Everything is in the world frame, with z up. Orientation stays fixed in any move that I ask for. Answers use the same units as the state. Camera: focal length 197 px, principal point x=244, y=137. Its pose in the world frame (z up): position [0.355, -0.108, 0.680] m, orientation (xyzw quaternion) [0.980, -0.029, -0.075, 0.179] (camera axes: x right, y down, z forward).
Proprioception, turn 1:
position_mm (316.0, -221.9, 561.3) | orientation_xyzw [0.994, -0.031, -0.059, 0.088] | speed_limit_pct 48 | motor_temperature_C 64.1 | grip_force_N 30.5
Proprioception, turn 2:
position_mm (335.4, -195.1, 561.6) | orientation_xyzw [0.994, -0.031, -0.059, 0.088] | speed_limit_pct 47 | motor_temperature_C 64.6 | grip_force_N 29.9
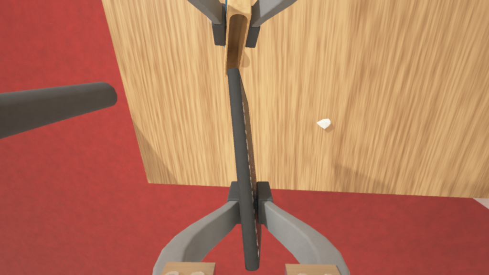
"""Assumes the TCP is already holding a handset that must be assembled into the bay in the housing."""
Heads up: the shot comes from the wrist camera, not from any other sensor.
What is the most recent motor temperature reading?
64.6 C
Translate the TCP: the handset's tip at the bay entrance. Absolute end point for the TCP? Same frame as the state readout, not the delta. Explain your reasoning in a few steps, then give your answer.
Now at (335.4, -195.1, 561.6)
Move by (-3.6, 27.0, -12.7)
x: 335.4 - 3.6 = 331.8
y: -195.1 + 27.0 = -168.1
z: 561.6 - 12.7 = 548.9
Final answer: (331.8, -168.1, 548.9)
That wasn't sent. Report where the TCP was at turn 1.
(316.0, -221.9, 561.3)
